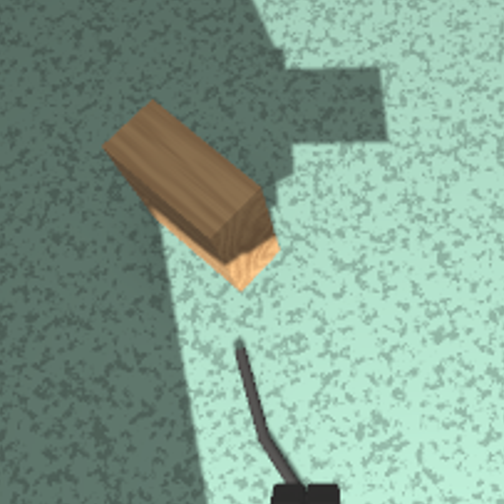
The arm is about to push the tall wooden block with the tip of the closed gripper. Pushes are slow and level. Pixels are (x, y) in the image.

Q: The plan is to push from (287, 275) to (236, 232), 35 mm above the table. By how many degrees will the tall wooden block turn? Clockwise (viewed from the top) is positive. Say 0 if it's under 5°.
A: 0
